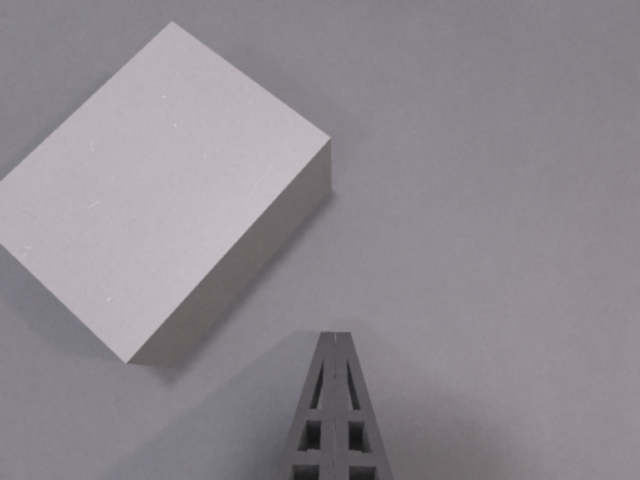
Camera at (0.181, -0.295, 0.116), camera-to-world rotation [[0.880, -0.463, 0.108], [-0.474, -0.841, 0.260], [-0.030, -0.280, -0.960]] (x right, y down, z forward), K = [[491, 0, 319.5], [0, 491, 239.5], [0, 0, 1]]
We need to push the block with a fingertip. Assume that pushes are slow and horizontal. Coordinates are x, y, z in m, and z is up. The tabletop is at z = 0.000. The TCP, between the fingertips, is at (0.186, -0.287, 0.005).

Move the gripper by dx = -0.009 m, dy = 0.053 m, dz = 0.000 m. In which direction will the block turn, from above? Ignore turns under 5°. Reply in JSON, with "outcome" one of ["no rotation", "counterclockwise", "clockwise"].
{"outcome": "counterclockwise"}

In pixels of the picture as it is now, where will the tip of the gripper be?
(199, 165)

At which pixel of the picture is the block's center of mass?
(172, 198)

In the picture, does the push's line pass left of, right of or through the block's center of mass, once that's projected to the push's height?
Right of it
